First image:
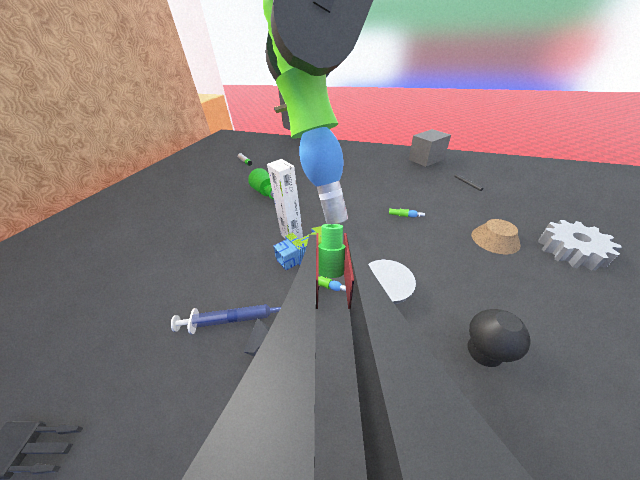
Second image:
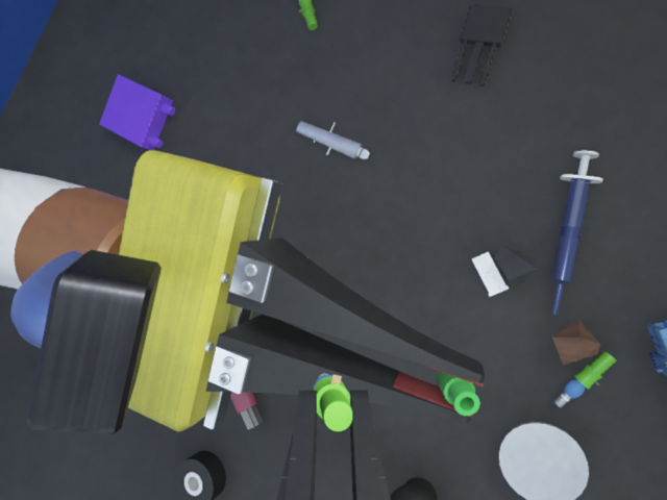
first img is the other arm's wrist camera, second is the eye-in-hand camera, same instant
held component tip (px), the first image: (337, 221)
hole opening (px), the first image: (332, 226)
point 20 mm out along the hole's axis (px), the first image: (333, 183)
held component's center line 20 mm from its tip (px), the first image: (314, 131)
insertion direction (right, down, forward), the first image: [-0.01, 0.95, 0.30]
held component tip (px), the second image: (324, 380)
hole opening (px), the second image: (467, 403)
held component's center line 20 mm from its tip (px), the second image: (329, 394)
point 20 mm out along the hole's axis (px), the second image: (485, 433)
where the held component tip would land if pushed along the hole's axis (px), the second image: (325, 361)
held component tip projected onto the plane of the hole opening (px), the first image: (335, 284)
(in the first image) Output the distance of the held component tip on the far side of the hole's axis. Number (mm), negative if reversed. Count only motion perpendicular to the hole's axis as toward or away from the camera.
-59
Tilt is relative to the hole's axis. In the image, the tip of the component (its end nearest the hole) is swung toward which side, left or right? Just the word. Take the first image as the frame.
right
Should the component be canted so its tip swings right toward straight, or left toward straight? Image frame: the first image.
Left
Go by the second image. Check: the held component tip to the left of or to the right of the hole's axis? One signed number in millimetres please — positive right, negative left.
-48
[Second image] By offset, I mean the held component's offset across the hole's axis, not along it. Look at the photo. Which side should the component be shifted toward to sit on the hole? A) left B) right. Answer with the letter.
B
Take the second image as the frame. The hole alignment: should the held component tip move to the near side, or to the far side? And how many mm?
far side, 35 mm
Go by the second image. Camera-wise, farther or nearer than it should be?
Nearer
